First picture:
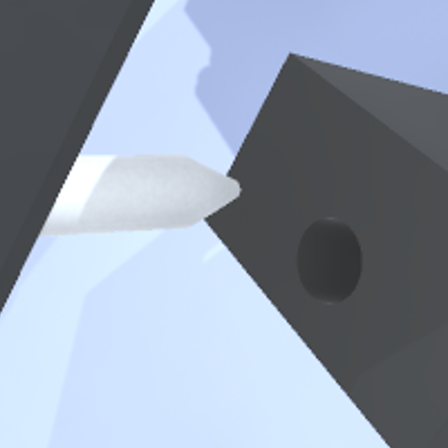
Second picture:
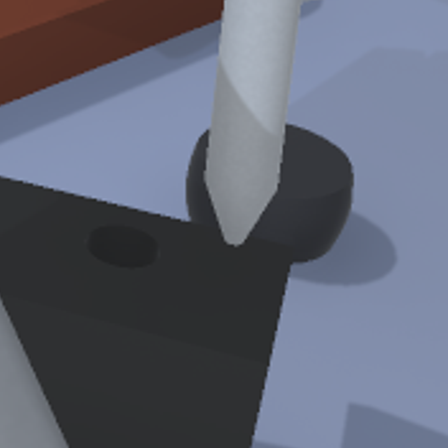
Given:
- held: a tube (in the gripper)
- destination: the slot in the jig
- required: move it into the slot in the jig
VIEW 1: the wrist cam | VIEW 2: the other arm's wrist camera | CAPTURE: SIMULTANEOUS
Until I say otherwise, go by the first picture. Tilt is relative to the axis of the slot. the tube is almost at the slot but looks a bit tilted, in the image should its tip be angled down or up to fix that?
its tip should be angled down.

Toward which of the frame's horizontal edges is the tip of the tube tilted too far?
Toward the top edge

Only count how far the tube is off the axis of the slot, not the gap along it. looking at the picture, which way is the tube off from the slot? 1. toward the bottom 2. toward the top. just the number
2

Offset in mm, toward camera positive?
-13.2 mm

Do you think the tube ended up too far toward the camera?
No

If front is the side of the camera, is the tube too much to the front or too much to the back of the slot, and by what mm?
Too much to the back, 13.2 mm.
